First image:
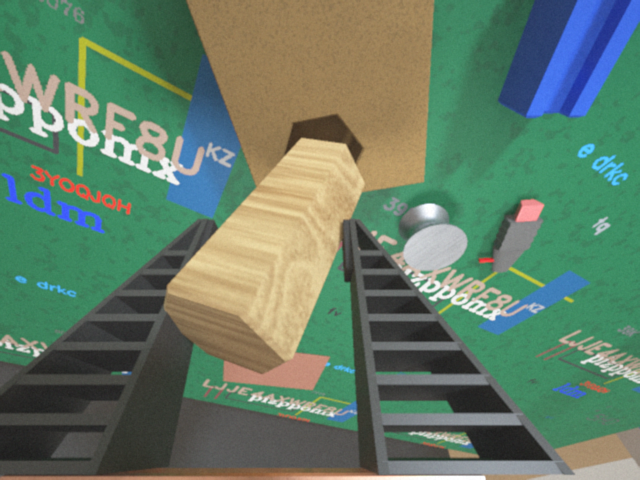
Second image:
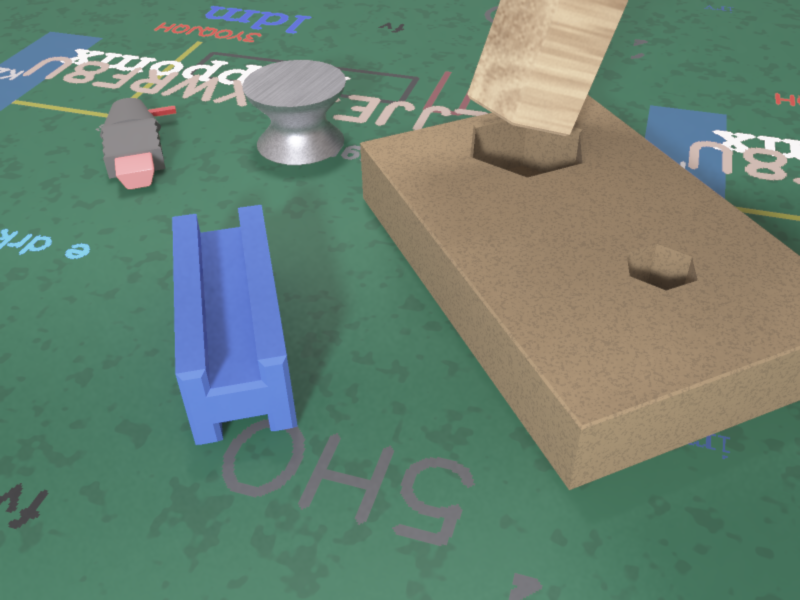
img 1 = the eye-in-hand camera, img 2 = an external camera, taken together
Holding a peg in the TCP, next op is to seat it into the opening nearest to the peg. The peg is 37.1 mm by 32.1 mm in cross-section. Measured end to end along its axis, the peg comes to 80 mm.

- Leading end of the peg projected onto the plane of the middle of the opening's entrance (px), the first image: x=323, y=166
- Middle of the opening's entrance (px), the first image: x=321, y=156
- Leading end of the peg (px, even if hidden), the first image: x=324, y=175
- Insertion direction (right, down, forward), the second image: [0.02, 0.75, 0.66]
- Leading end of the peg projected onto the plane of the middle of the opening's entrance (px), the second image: x=519, y=135
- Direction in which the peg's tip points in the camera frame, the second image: [-0.29, 0.80, 0.52]
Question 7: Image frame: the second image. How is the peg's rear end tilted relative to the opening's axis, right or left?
Right
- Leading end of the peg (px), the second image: x=521, y=109
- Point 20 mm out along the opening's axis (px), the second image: x=533, y=82
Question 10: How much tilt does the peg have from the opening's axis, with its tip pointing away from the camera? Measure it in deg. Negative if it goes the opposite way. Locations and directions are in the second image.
-11
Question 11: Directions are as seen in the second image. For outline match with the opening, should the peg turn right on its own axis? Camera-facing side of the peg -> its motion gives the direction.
Yes
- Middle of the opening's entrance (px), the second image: x=527, y=143
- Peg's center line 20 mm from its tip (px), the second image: x=546, y=45
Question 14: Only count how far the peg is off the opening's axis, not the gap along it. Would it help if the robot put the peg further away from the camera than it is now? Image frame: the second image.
No
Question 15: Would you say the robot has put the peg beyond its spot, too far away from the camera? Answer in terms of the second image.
Yes
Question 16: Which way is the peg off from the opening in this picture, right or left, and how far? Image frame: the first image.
Right, 0.9 mm
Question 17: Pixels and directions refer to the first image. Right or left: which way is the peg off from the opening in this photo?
It's off to the right.
